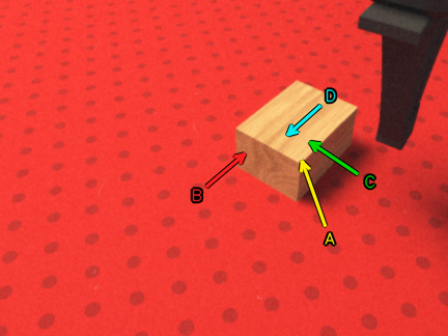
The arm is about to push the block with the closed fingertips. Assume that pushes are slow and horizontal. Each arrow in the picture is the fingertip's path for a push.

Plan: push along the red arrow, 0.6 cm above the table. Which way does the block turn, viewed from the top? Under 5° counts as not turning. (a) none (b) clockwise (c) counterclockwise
b
